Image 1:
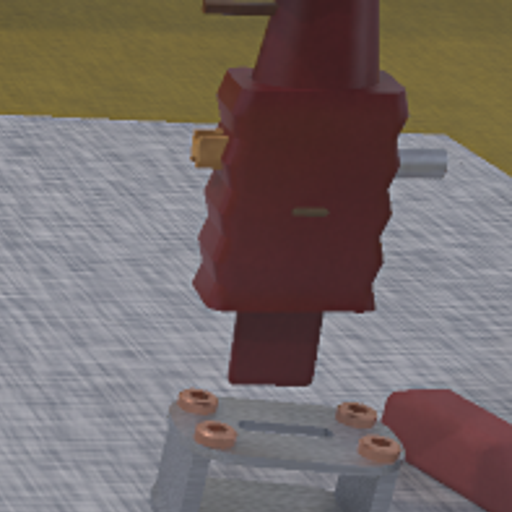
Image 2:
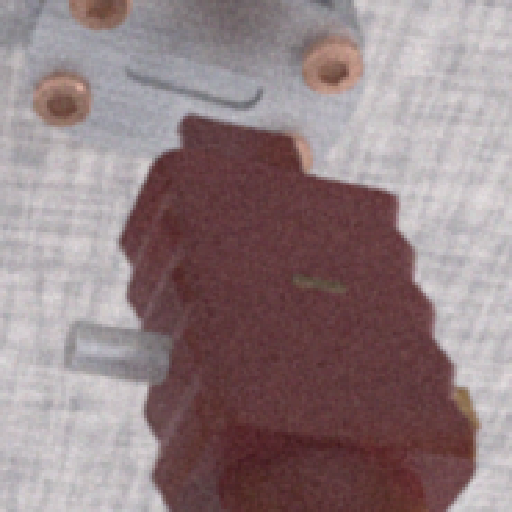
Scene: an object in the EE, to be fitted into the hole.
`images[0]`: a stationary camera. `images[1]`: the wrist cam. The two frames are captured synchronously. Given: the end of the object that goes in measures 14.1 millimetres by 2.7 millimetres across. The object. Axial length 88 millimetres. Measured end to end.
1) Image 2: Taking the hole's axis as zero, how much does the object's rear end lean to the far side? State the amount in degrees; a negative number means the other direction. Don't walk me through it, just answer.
+2.4

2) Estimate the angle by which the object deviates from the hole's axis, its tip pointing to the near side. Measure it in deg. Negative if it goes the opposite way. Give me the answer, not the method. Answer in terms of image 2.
+2.4

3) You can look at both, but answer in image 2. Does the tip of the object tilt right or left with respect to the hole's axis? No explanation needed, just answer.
left

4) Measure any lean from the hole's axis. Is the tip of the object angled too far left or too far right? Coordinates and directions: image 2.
Too far left

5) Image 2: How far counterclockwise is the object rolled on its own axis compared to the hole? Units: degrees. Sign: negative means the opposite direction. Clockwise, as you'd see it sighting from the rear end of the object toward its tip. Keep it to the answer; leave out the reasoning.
+0.3

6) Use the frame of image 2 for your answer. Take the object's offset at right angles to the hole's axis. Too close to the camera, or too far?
Too far.

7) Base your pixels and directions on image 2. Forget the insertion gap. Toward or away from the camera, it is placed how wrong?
Too far away from the camera
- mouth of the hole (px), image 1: (285, 429)
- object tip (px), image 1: (269, 382)
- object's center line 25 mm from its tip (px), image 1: (291, 235)
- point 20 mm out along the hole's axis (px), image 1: (313, 315)
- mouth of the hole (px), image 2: (194, 80)
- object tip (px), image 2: (236, 133)
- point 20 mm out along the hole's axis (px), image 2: (205, 193)
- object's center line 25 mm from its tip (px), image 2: (274, 292)
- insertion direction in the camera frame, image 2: [-0.01, -0.72, 0.70]
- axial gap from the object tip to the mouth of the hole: 7.9 mm
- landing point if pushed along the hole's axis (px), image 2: (231, 91)
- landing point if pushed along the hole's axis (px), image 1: (258, 426)
